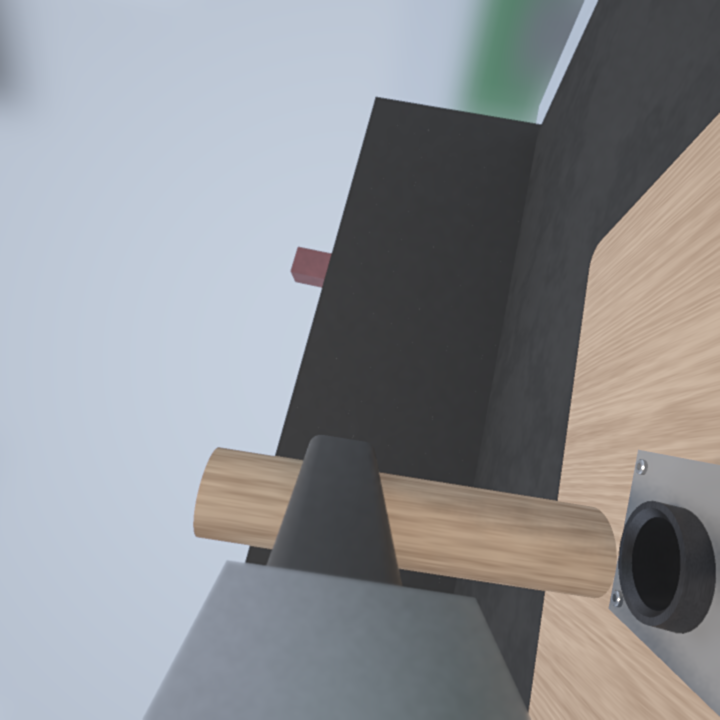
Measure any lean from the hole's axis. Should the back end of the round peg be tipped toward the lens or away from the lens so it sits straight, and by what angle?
Away from the lens, 6°
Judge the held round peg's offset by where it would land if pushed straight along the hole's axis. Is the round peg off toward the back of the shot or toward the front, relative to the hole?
Toward the back
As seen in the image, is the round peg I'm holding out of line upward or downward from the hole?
downward
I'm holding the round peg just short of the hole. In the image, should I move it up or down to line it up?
up
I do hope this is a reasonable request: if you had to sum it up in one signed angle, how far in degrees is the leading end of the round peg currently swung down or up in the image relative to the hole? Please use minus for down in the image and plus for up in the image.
+5°
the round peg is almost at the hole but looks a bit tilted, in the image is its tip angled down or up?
its tip is angled up.
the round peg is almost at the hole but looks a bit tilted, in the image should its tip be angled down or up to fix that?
its tip should be angled down.
